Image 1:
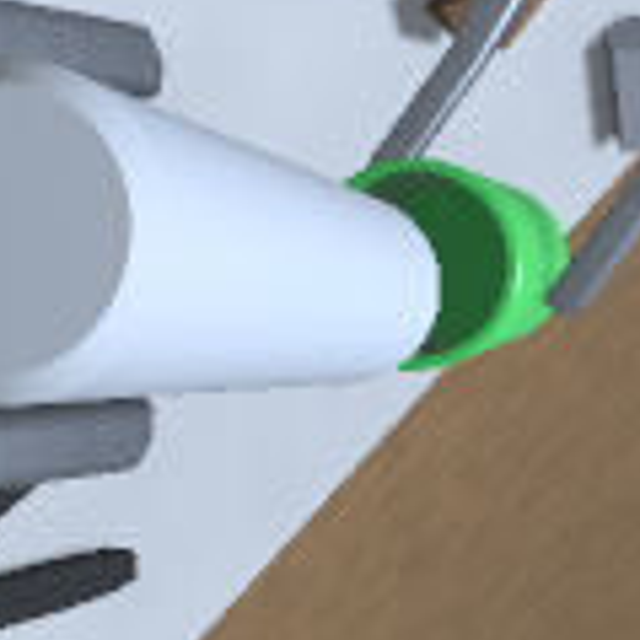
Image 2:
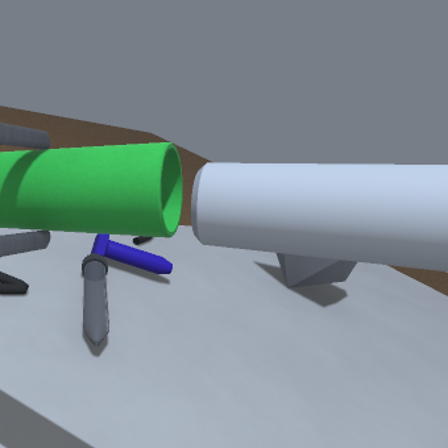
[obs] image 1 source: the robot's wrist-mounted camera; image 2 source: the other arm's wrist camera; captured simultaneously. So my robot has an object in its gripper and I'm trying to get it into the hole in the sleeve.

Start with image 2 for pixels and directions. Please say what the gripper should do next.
Swing the object's tail end 2.6° up in the image, pivoting on its tip. Shift the object 3 mm up in the image and 5 mm closer to the camera. Then push it straight in.

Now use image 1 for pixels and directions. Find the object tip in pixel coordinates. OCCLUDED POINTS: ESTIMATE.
(347, 288)

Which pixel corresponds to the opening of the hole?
(410, 263)

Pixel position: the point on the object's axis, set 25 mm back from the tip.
(283, 277)

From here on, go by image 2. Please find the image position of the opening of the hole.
(172, 189)

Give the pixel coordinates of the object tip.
(199, 203)

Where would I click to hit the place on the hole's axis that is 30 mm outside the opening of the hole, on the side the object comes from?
(342, 189)

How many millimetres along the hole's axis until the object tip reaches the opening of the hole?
5 mm

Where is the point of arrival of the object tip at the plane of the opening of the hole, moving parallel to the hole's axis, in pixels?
(177, 203)

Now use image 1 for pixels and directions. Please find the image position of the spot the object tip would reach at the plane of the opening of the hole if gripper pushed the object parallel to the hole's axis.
(356, 287)

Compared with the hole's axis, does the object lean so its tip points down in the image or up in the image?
down

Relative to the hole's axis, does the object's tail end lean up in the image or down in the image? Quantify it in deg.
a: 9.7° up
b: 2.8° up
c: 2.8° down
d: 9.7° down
b

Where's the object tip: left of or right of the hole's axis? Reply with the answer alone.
left

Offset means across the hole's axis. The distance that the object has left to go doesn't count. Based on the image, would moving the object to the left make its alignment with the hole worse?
Yes
